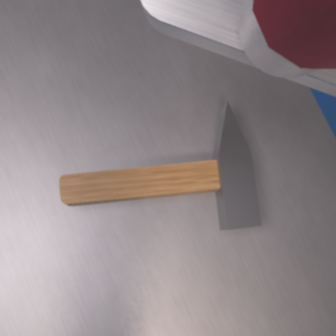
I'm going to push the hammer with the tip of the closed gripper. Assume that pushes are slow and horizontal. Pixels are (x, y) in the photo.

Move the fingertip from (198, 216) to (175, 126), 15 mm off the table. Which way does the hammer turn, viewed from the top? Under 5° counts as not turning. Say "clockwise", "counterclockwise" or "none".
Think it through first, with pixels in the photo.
In the photo, it goes mostly up.
The center of mass is at (226, 178).
The push's line passes left of the center of mass.
Pushing up, left of the center of mass, turns it clockwise.
Answer: clockwise
